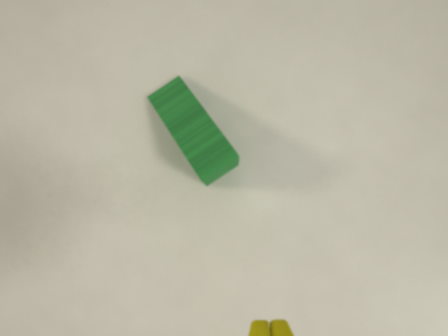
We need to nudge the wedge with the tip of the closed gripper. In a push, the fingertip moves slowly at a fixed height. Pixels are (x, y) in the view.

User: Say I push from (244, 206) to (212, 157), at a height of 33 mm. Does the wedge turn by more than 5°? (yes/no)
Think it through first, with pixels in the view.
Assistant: In the view, it goes mostly up.
The center of mass is at (200, 140). Projected to the push's height, it's at (197, 135).
The push's line passes through the center of mass.
Pushing up, through the center of mass, slides it with almost no turn.
Answer: no
